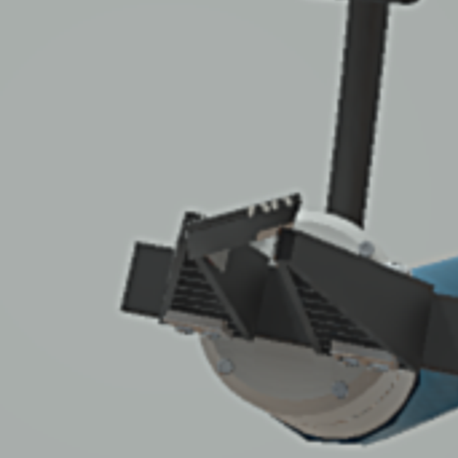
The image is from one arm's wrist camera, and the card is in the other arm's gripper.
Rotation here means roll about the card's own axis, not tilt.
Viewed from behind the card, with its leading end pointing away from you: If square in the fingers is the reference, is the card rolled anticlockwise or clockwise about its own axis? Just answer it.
Clockwise

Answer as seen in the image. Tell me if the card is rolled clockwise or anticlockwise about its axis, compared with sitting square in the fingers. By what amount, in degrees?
27.6 degrees anticlockwise
